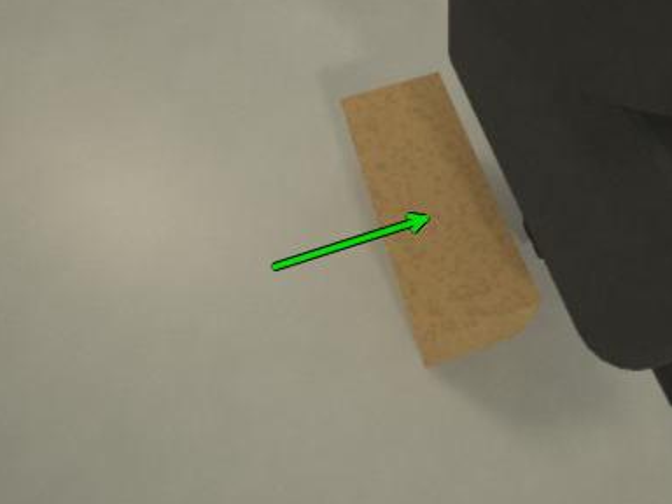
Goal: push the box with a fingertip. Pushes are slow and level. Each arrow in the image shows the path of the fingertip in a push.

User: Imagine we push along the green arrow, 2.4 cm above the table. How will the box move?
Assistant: It slides along with almost no turn.
